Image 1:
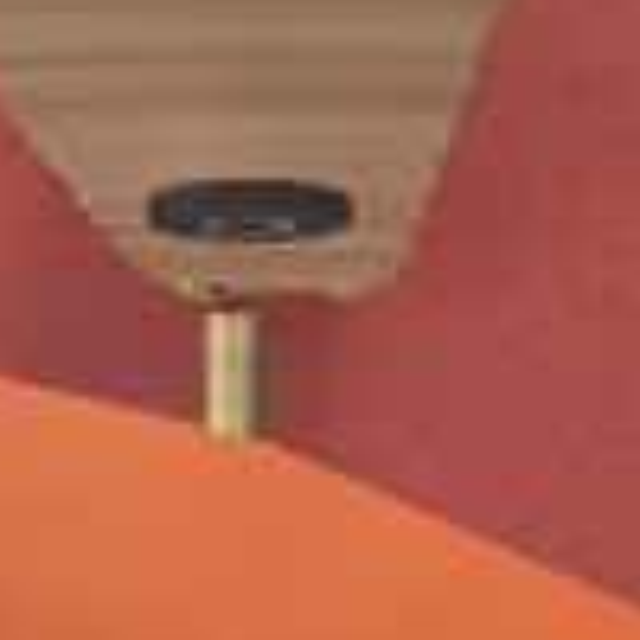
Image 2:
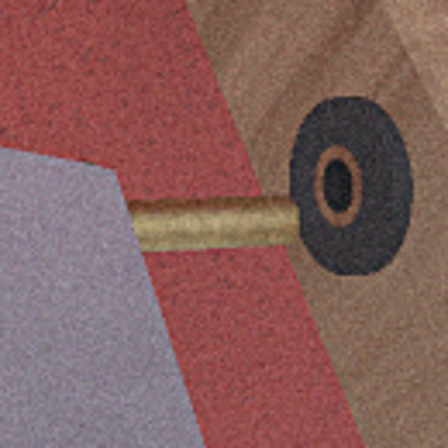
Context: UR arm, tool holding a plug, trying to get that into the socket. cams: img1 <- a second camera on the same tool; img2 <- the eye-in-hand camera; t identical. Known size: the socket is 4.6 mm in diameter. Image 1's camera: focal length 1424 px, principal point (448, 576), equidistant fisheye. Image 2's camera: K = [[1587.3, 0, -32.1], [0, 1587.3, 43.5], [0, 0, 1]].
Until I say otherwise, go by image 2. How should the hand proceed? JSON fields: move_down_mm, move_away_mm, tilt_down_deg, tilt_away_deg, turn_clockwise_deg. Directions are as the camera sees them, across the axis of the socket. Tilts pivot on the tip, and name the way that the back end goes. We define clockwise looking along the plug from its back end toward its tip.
{"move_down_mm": -2.6, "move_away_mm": 2.8, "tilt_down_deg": 0, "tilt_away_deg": 0, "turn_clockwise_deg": 0}
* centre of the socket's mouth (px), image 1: (249, 225)
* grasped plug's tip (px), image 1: (231, 307)
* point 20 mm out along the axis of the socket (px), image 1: (247, 498)
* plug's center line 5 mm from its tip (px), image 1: (231, 378)
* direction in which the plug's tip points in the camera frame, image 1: [0.00, -1.00, -0.06]
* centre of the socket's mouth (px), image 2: (338, 185)
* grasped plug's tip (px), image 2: (291, 219)
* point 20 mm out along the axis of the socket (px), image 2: (123, 192)
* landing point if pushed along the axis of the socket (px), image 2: (359, 216)
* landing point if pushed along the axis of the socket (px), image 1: (232, 216)
